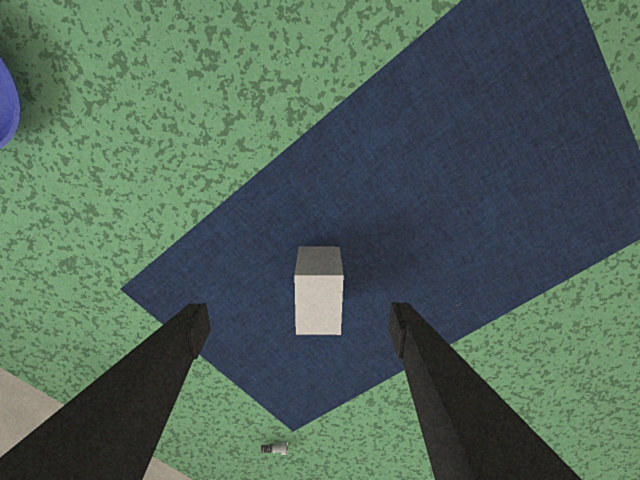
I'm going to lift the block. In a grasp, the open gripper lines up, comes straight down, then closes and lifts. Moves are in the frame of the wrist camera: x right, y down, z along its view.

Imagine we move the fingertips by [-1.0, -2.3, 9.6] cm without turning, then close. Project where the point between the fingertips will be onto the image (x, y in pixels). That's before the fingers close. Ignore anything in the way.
[293, 254]

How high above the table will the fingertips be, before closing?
1.2 cm

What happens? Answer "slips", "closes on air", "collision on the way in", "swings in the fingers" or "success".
success
